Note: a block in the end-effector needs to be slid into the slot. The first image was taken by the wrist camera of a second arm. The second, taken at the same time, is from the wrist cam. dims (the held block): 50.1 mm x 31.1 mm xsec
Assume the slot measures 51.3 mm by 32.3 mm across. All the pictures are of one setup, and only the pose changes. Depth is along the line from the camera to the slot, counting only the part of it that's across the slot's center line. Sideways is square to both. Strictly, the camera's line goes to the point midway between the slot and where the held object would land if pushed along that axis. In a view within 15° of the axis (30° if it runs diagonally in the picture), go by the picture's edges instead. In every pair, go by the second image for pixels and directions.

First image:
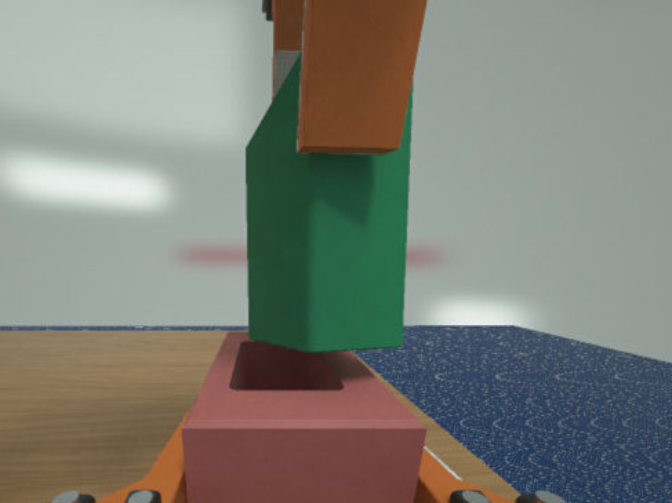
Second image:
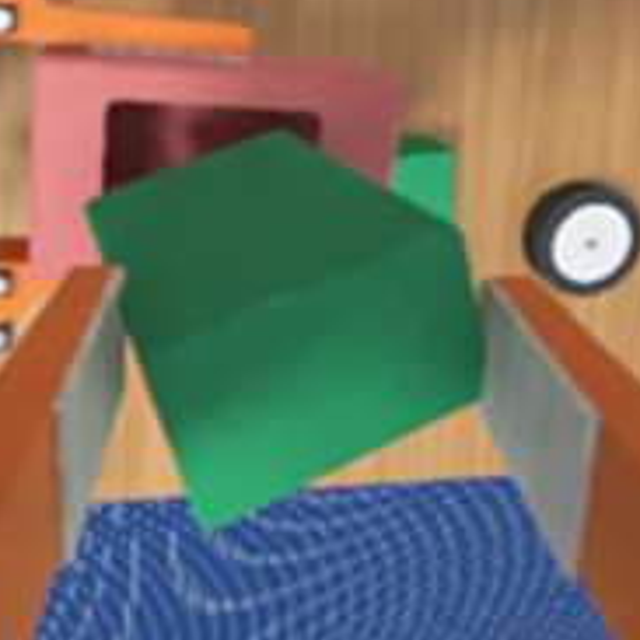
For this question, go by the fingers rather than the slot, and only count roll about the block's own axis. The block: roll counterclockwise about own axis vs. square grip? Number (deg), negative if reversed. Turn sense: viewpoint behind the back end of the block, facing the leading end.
+17
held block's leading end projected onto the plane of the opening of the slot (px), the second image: (202,214)

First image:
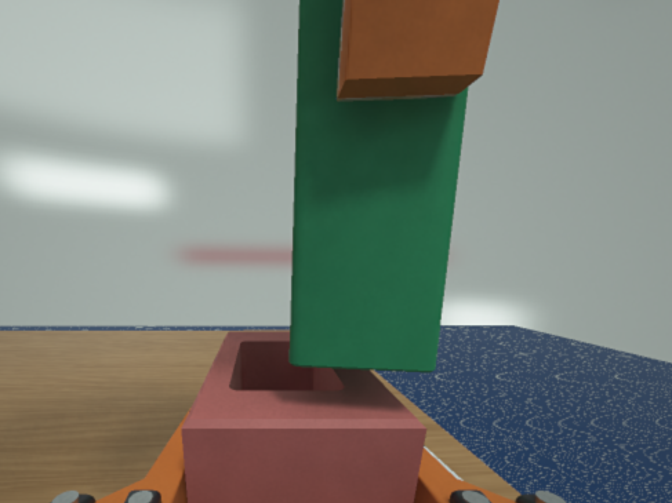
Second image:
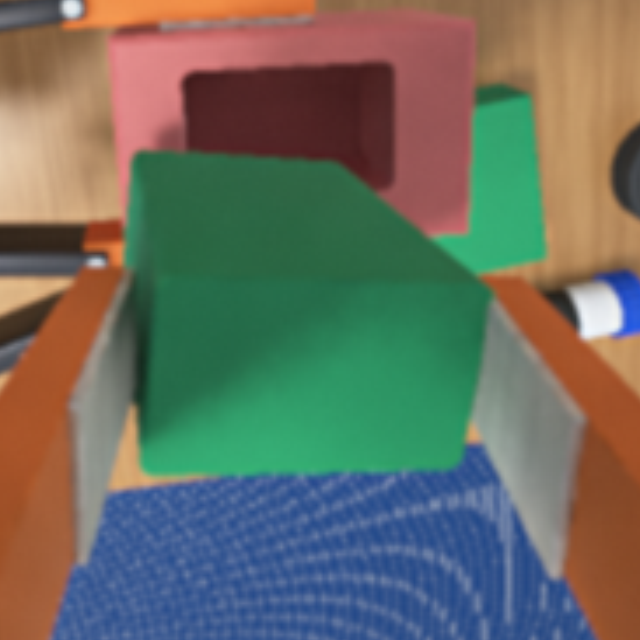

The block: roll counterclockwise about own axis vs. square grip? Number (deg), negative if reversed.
-5
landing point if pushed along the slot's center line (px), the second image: (231,208)
